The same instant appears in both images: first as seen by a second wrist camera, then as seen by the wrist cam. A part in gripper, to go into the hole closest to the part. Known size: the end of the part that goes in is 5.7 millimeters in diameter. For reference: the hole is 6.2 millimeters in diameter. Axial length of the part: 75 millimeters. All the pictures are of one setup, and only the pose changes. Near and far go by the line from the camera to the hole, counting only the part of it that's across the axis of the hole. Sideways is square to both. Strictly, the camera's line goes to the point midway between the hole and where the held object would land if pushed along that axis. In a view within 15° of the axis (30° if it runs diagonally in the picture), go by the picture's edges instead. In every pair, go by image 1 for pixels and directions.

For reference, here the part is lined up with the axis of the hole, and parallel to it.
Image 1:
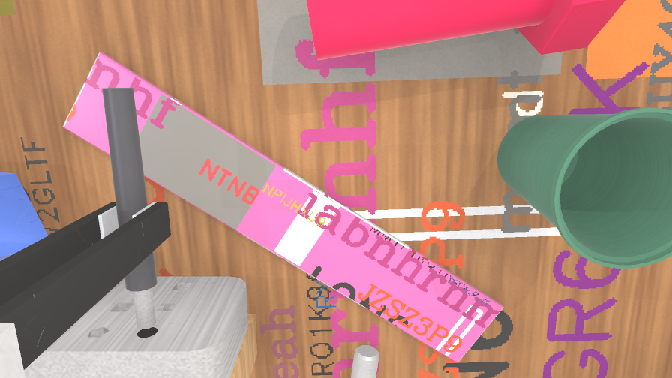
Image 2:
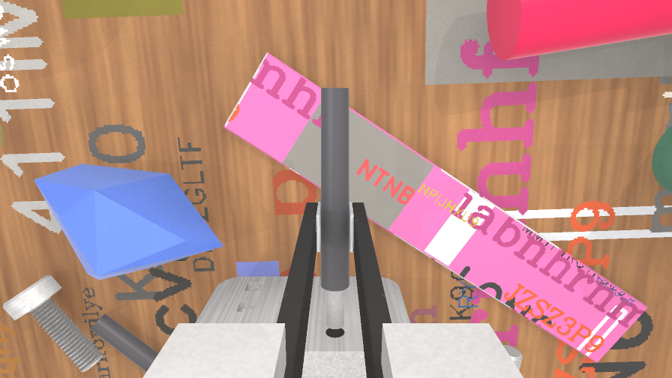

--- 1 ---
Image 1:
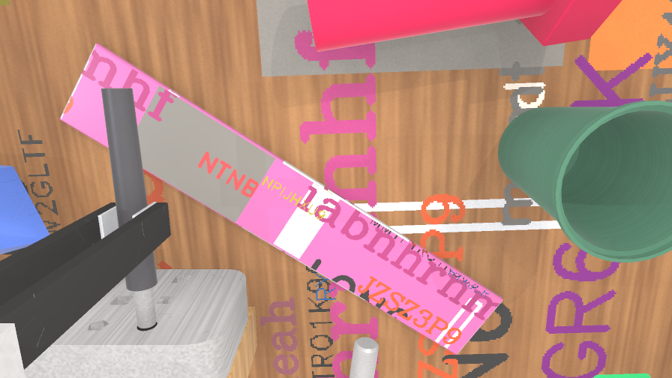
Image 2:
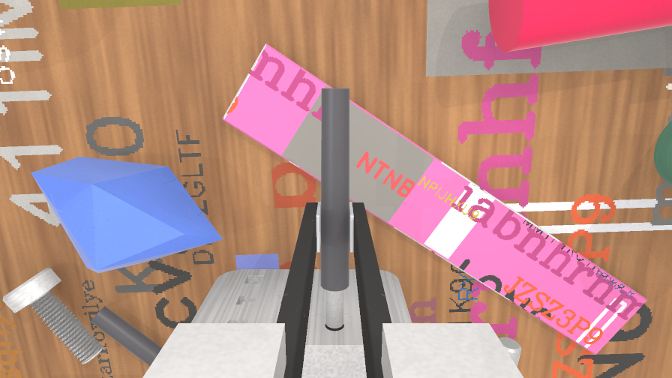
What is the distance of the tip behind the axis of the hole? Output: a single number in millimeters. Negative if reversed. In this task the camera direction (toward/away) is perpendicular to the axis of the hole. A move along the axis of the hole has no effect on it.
0
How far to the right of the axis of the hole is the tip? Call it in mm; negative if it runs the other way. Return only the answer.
0
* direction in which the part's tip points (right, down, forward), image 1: [0.00, 0.96, 0.26]

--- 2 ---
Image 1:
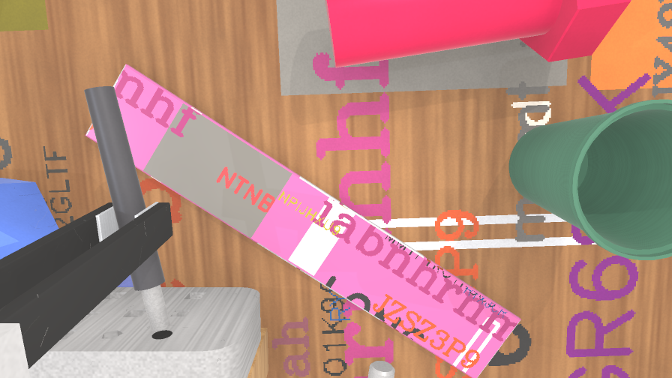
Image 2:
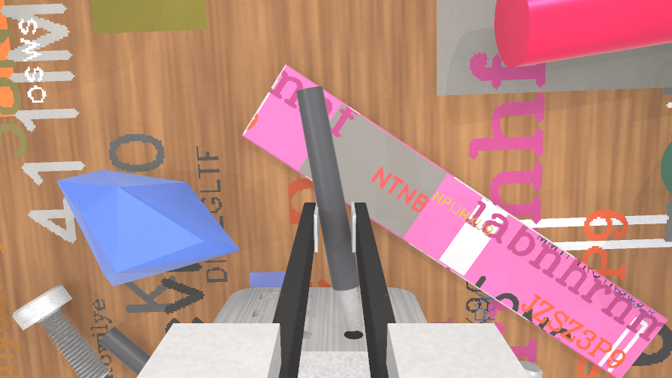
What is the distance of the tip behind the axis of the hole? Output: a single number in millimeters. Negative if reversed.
-1
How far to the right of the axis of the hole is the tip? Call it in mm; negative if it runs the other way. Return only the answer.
0
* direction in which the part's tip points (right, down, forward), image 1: [0.18, 0.97, 0.14]

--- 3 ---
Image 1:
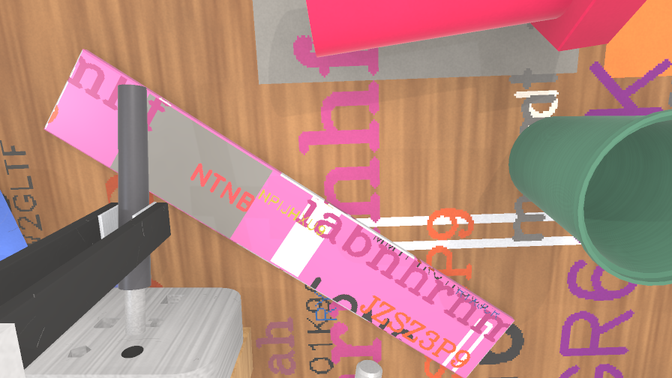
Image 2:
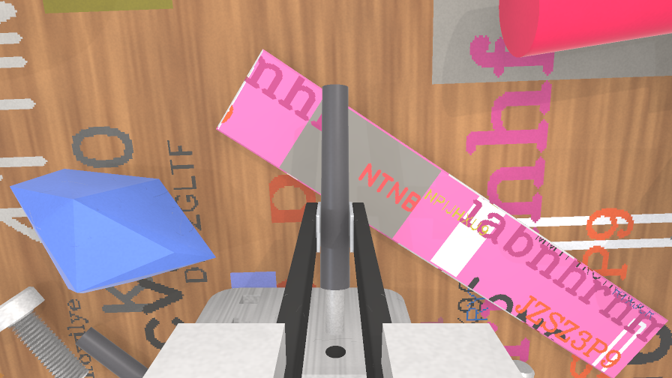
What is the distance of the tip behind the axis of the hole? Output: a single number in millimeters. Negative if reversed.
3
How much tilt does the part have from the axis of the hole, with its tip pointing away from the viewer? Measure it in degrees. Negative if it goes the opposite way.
-10.9
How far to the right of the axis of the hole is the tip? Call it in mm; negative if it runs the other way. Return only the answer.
1
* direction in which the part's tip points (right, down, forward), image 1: [0.00, 1.00, 0.03]
